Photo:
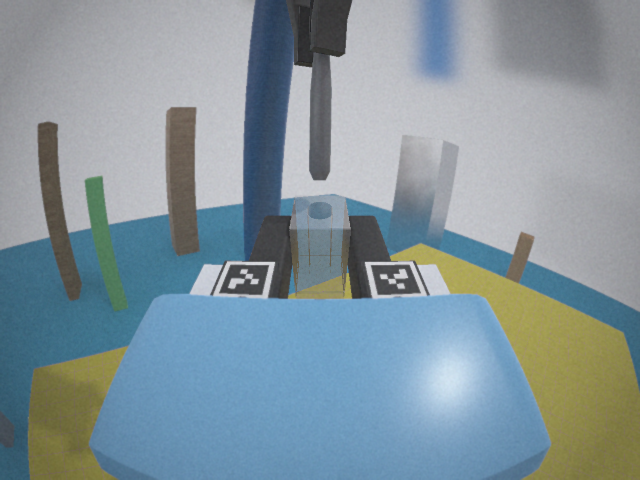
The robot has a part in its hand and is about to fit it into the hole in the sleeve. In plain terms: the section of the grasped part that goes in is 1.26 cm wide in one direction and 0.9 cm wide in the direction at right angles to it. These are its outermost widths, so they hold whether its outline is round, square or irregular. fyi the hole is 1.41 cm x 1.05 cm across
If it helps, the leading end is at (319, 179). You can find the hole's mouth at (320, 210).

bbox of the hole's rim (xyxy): [307, 202, 332, 219]
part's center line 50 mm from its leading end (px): (321, 67)
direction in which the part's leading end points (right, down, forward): [-0.02, 0.95, 0.31]
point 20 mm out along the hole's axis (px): (320, 165)
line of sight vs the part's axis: 85 degrees
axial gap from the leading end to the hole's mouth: 10.2 mm
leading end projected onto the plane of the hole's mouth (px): (319, 200)
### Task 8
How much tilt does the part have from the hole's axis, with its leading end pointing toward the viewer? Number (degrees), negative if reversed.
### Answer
20
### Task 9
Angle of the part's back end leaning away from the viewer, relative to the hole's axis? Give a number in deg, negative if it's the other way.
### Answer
20
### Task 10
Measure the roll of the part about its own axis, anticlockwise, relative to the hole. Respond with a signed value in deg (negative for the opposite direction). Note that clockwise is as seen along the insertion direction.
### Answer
-1
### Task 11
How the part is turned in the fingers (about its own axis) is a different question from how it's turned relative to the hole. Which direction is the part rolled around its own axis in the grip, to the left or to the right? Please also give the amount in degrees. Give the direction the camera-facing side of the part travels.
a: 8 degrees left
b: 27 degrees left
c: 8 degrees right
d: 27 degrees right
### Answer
b
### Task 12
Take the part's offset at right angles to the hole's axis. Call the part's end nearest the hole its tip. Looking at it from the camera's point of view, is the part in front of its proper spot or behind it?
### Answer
behind
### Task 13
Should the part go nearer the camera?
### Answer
Yes
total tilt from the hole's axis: 20 degrees
